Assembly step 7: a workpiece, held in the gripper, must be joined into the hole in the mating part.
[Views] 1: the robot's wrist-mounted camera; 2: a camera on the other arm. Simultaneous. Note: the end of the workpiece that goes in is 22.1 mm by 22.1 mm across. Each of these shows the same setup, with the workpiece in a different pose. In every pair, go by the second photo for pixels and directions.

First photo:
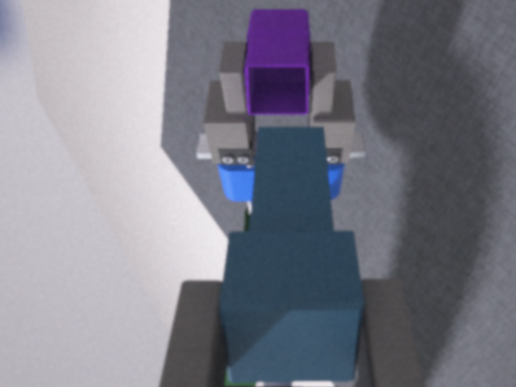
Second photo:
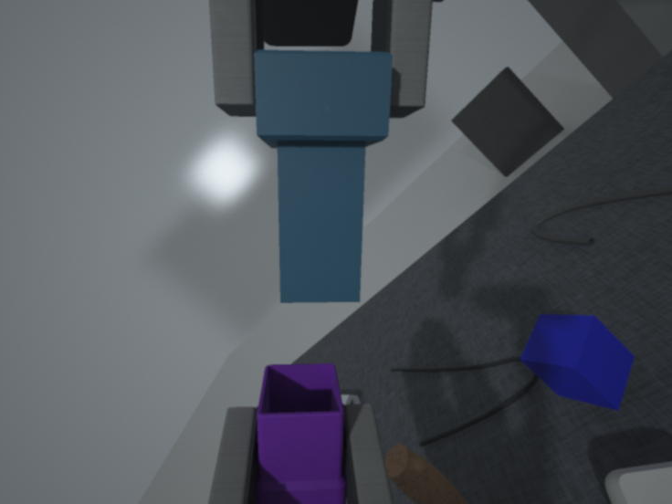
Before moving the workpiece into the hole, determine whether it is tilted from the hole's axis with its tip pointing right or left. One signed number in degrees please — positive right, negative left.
0

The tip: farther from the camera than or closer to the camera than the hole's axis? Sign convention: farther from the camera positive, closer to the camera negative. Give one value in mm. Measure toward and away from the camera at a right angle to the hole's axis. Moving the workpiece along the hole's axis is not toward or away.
-0.2

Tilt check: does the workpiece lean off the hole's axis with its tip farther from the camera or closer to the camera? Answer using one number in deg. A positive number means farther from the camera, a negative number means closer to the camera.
0
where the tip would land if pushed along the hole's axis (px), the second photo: (317, 386)

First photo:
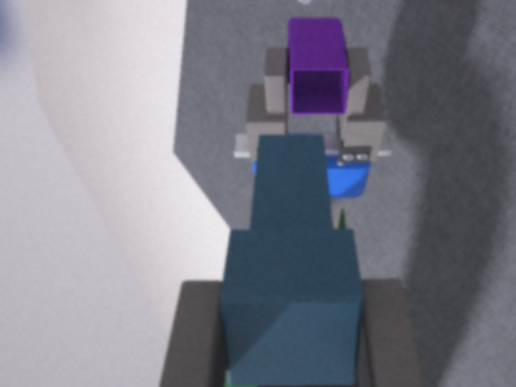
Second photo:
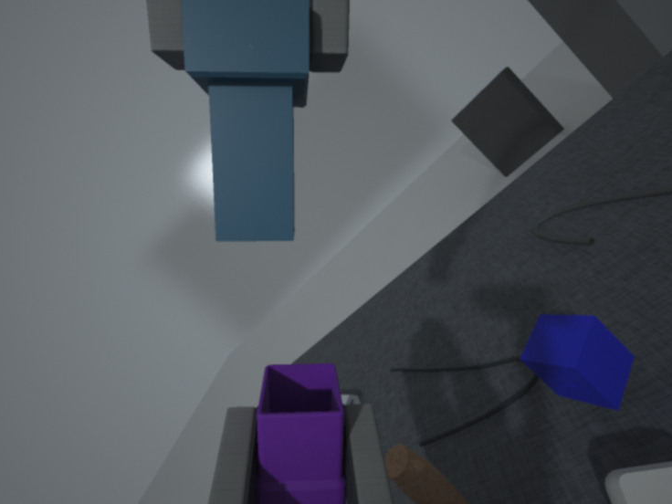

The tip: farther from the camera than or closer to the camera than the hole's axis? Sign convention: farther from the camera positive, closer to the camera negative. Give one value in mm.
7.6

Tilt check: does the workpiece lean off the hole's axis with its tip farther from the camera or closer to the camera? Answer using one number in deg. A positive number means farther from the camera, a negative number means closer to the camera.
-3
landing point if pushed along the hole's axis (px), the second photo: (264, 374)

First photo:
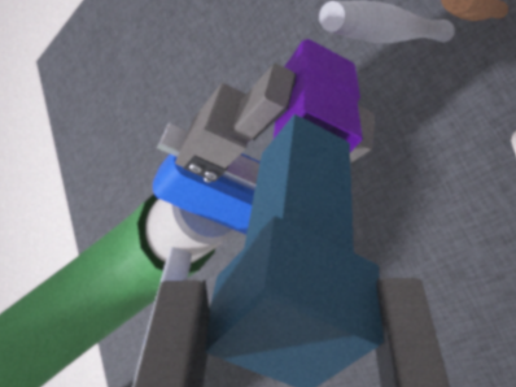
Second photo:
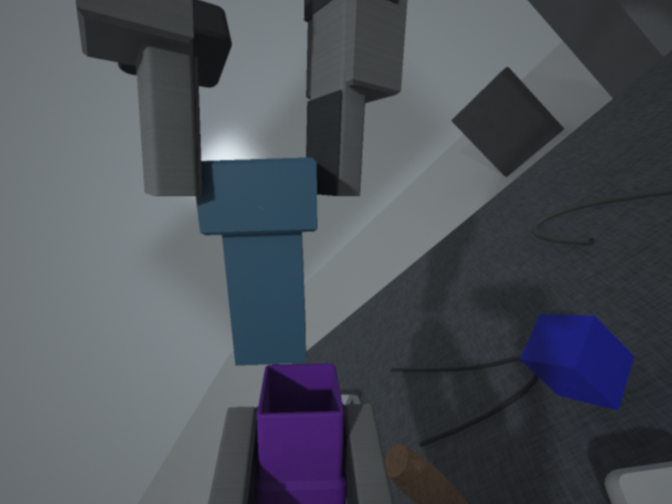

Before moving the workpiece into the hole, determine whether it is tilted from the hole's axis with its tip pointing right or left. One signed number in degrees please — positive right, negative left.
2

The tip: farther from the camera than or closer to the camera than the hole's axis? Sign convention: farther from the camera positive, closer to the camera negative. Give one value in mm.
6.9

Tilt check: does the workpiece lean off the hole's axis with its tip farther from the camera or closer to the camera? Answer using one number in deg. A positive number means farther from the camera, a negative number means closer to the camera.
2
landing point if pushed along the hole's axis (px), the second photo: (274, 374)
